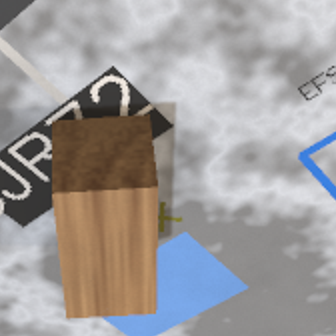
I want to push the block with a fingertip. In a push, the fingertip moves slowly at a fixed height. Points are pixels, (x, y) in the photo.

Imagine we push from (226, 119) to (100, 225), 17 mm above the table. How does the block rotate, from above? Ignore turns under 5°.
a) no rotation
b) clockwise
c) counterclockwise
c
